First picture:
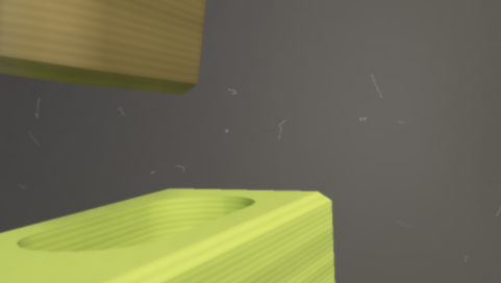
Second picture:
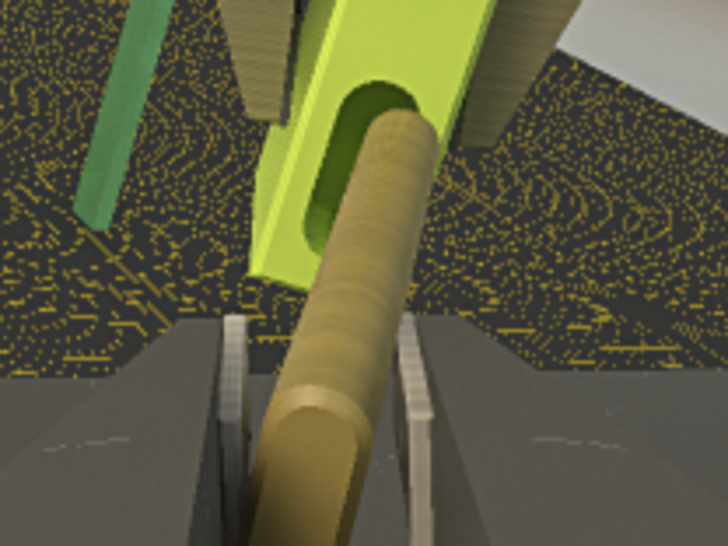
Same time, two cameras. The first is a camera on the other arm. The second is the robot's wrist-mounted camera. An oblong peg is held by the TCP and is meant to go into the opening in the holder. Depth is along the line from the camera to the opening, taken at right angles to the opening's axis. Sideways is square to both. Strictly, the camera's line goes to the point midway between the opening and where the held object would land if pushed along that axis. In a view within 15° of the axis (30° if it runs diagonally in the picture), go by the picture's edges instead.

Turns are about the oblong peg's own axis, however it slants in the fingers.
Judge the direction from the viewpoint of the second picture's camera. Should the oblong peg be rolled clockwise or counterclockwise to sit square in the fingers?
Counterclockwise

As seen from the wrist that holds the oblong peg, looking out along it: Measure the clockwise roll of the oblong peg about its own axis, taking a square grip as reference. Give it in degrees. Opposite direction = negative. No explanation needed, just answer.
+14

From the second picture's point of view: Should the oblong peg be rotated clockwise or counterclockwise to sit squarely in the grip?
Counterclockwise
